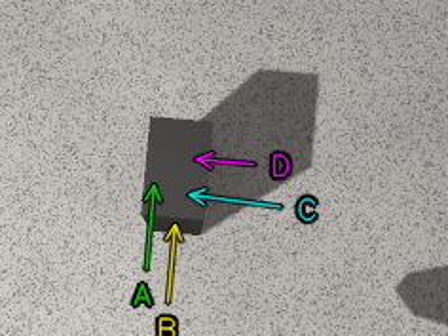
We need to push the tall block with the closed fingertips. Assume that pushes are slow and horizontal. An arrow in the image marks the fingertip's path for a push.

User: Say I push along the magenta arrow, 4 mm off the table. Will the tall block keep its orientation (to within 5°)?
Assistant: No.
